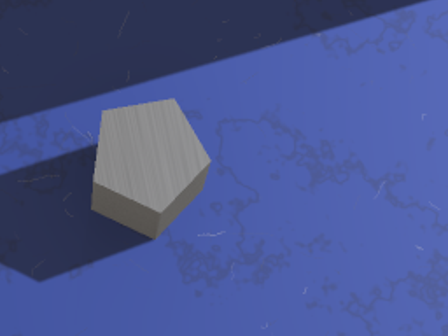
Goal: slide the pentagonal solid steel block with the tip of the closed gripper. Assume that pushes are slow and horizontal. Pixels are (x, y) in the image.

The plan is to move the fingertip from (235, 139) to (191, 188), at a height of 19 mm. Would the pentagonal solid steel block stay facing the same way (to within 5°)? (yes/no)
no
